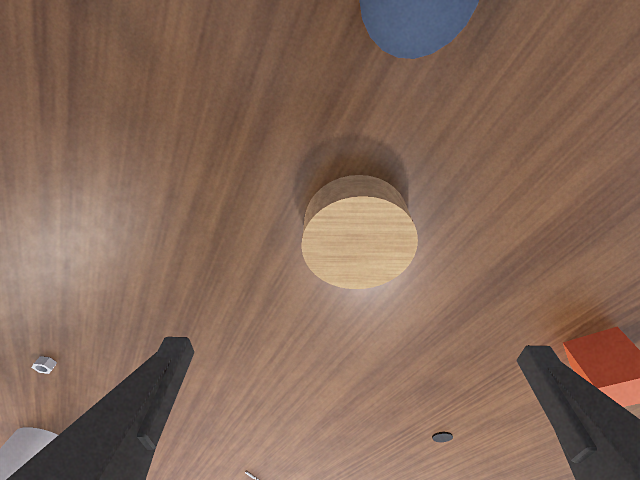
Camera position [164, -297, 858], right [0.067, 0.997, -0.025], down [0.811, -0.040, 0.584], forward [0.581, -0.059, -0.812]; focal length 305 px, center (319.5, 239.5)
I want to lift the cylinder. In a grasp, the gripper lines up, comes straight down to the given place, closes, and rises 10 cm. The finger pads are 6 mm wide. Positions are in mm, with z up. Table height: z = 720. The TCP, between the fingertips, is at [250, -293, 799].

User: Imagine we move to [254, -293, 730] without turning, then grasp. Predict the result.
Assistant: It's held firmly, and lifts cleanly.

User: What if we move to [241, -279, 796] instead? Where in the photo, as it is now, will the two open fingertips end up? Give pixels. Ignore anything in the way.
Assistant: [232, 316] and [571, 324]
